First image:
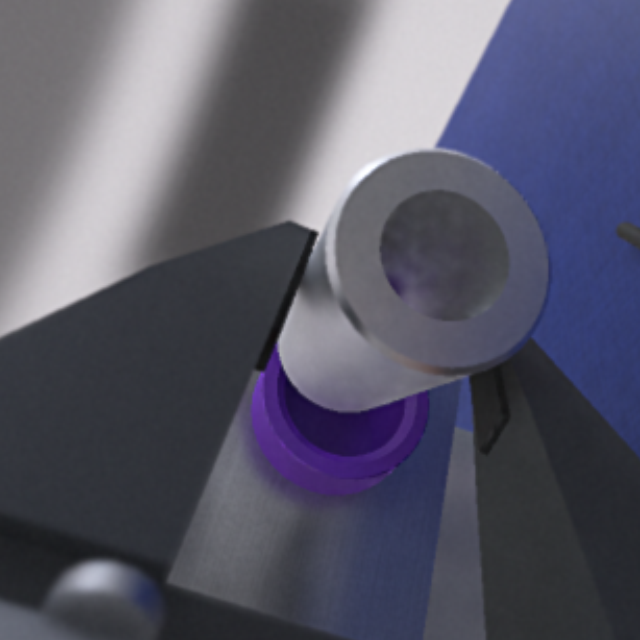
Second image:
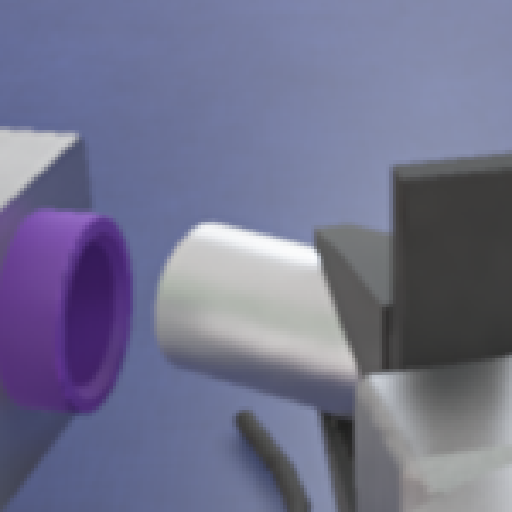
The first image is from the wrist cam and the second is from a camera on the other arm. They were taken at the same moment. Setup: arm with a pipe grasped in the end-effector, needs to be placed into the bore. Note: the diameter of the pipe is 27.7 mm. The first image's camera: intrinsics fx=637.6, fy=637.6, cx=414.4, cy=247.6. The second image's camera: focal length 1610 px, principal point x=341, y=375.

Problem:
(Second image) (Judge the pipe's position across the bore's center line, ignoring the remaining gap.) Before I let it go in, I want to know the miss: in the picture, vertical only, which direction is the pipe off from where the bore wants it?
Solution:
Up

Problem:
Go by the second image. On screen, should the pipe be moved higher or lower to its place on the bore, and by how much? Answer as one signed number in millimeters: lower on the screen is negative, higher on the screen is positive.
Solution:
-5.4 mm

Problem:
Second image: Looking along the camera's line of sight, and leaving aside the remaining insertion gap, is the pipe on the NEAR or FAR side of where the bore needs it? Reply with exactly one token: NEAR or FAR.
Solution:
NEAR

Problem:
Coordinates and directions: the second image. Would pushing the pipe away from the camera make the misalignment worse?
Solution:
No

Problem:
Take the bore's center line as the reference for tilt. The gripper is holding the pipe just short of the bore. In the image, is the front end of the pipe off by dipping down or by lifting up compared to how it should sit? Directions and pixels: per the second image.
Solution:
up

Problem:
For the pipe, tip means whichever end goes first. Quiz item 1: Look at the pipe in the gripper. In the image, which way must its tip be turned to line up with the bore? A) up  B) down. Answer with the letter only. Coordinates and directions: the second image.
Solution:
B

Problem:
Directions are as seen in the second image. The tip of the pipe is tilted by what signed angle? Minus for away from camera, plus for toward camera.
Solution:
-15.3°

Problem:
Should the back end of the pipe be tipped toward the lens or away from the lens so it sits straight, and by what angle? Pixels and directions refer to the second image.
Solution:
Away from the lens, 15.3°

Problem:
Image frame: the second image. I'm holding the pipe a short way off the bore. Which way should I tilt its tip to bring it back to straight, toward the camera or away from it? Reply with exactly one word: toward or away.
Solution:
toward
